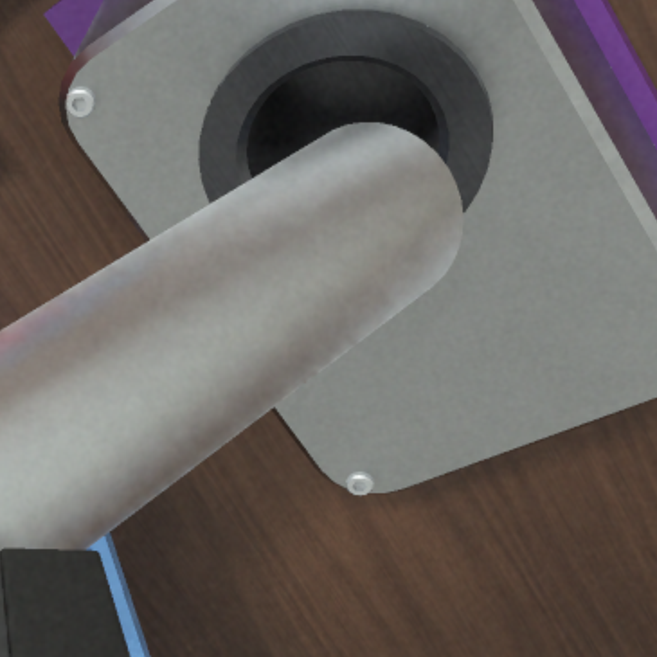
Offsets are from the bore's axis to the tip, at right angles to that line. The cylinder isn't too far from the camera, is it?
Yes, it is.

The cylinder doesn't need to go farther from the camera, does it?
No, it doesn't.

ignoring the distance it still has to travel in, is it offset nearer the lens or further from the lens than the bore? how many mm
further from the lens, 1 mm

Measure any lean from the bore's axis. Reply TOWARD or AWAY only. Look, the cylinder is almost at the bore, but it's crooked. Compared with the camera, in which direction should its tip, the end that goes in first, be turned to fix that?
TOWARD

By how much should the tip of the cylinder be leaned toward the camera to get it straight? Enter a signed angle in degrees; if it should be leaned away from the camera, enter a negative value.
5°

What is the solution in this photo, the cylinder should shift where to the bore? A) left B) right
A

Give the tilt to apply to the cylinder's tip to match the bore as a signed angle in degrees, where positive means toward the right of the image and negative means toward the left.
-25°

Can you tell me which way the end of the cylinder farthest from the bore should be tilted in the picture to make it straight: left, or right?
Right

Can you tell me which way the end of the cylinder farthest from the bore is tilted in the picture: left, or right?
Left
